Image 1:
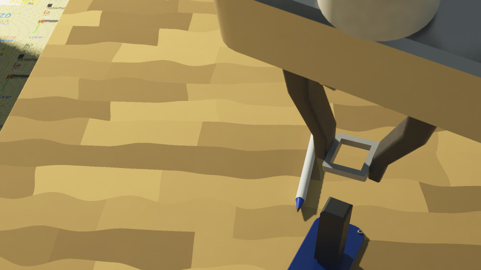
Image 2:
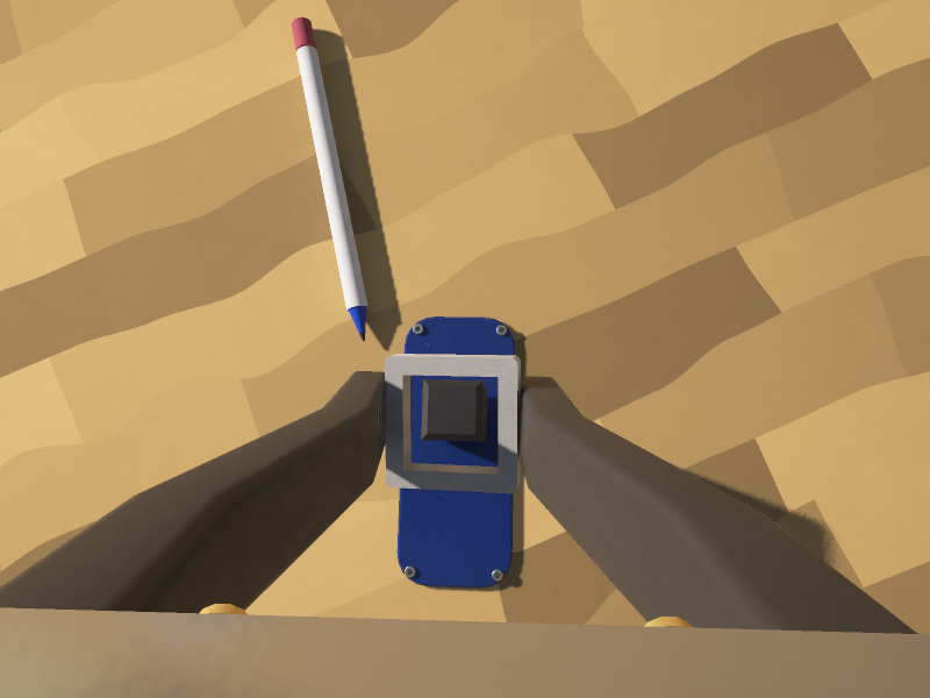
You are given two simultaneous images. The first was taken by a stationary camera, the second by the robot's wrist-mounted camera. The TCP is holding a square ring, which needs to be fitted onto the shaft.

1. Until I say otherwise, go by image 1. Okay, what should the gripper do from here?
Tilt the square ring's tail end 10° to the right and 11° further from the camera, pivoting on its leading end. Shift the square ring 4.2 mm to the left and 5.7 mm further from the camera. Then push it straight on.
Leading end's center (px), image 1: (351, 159)
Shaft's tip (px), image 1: (337, 207)
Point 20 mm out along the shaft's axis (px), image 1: (340, 189)
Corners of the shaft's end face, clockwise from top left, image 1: (331, 197), (350, 204), (343, 217), (323, 210)
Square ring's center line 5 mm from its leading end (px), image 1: (350, 155)
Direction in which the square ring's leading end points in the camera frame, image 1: [0.21, 0.62, 0.75]
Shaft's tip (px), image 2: (451, 409)
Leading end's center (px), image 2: (455, 419)
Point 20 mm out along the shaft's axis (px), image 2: (446, 406)
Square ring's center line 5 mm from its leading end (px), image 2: (451, 423)
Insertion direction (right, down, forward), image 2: [0.07, 0.13, 0.99]
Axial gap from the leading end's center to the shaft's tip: 56.4 mm
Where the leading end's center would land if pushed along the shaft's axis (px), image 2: (468, 425)
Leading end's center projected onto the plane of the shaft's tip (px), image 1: (341, 214)
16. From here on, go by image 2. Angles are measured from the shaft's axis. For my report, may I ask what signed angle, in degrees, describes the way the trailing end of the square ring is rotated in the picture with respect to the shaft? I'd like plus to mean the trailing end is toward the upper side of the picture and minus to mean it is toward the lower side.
-12°
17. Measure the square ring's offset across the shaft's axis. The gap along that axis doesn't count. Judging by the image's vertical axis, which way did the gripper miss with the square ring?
Down
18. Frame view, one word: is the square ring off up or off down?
down
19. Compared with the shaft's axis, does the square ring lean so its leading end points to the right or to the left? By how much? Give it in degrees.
Right, 7°
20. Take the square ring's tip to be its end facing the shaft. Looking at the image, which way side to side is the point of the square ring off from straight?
Right
